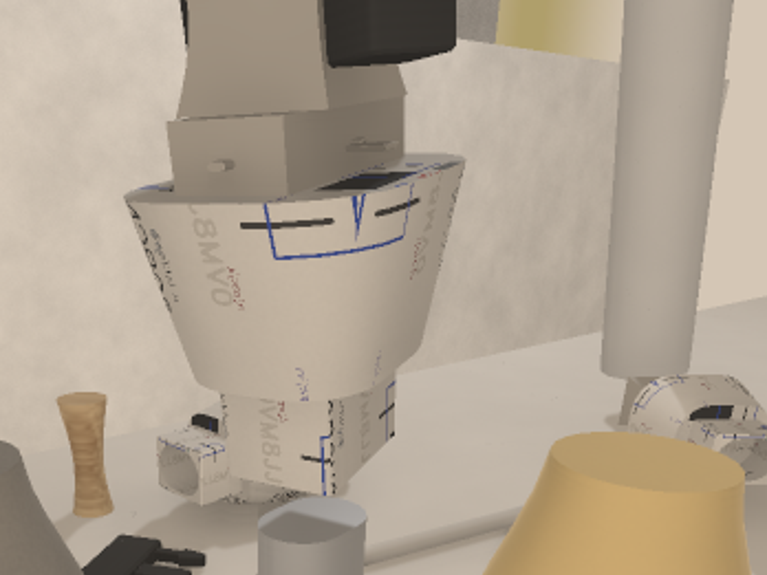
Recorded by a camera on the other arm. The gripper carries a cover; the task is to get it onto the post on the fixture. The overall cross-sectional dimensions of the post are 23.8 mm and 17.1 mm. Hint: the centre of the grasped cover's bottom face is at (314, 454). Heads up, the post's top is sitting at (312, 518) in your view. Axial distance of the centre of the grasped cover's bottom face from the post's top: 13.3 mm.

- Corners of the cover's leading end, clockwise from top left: (226, 476), (300, 418), (397, 433), (332, 498)
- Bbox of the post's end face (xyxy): [257, 496, 365, 543]
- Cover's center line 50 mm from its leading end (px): (298, 162)
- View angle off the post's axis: 66°
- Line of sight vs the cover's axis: 64°
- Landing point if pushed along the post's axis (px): (313, 518)
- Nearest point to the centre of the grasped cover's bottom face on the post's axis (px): (314, 454)
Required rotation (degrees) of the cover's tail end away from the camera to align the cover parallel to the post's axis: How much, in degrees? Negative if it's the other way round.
+6
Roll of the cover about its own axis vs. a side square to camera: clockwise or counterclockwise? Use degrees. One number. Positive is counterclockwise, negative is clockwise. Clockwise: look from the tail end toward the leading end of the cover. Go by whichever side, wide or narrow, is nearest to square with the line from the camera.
-29
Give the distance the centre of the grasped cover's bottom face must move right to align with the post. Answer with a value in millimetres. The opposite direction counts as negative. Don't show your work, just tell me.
-0.1
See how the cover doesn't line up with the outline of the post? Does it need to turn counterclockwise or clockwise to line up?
clockwise
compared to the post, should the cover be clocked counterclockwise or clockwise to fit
clockwise
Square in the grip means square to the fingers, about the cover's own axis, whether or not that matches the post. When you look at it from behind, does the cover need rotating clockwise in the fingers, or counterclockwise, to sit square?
clockwise
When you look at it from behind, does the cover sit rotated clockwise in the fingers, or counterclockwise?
counterclockwise
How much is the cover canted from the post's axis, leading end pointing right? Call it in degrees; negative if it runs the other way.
+4
